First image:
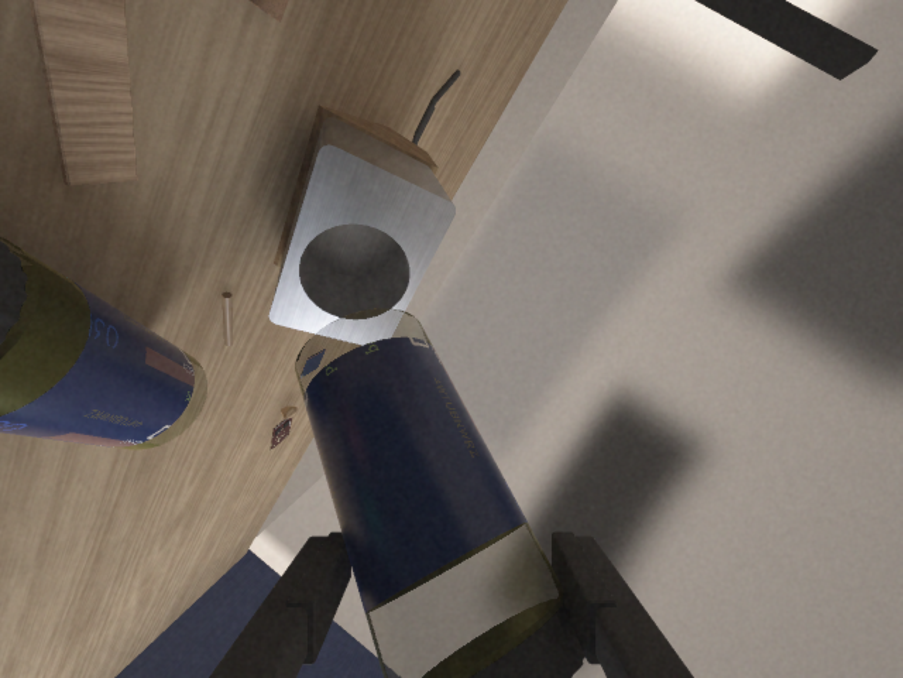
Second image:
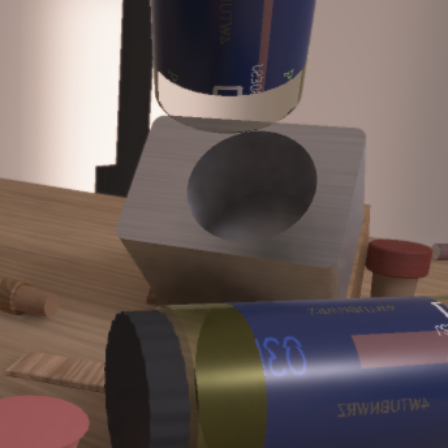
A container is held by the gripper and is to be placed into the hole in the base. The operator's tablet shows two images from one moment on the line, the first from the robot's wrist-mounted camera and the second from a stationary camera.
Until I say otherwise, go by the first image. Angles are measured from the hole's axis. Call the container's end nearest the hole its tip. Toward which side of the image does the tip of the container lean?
Left
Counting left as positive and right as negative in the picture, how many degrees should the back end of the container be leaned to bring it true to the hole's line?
15°
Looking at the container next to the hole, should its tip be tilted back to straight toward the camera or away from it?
Its tip should be tilted back away from the camera.
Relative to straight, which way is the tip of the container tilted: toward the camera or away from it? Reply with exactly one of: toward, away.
toward
